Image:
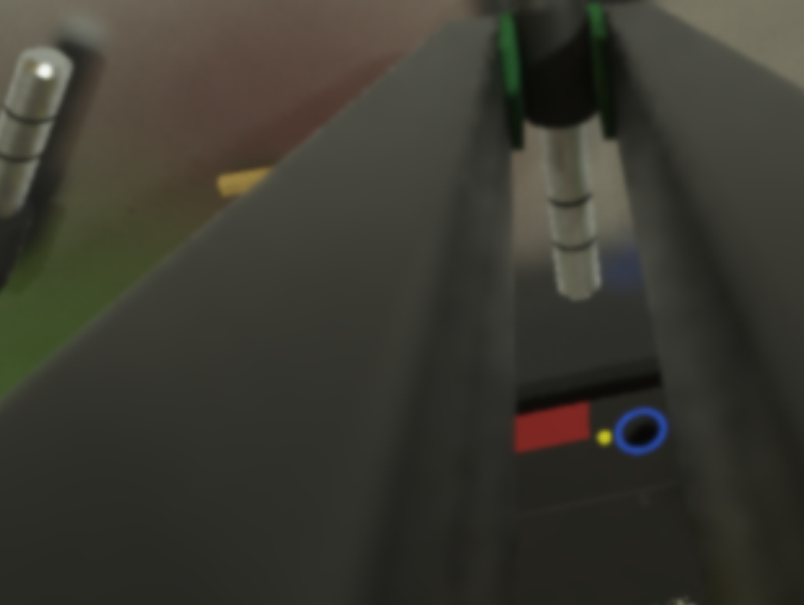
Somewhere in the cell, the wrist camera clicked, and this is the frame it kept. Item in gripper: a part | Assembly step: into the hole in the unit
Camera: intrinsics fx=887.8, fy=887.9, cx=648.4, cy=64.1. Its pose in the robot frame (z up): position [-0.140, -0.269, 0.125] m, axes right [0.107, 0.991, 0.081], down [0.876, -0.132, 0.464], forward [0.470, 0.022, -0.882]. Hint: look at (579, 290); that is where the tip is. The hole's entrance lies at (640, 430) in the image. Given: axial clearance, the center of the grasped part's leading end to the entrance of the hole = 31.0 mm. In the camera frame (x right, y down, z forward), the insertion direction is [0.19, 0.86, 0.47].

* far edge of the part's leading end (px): (577, 281)
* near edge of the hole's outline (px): (645, 446)
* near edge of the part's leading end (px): (582, 298)
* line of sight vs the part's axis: 54°
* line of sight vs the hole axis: 40°
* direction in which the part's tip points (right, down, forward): [0.06, 0.93, 0.37]
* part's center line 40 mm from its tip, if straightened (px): (510, 66)
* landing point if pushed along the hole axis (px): (621, 425)
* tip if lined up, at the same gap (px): (600, 294)

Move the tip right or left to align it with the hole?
right

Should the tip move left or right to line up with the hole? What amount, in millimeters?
right, 2.8 mm

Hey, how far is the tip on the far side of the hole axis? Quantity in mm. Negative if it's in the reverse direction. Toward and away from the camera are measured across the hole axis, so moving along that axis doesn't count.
2.4

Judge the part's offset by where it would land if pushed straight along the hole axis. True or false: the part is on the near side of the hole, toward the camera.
False

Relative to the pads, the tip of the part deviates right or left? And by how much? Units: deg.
0°

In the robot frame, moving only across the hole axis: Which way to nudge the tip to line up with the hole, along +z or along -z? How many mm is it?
+z, 1.9 mm

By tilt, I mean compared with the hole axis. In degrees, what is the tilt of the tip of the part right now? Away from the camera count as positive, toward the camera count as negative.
-4°

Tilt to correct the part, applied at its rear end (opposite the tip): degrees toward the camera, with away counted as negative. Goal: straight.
4°

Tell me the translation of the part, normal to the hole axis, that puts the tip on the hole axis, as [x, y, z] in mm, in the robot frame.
[-0.3, 3.2, 1.9]

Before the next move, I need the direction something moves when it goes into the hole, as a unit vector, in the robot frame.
[1.00, 0.09, 0.00]

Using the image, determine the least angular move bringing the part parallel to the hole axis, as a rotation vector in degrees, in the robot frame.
[-1, 6, 8]
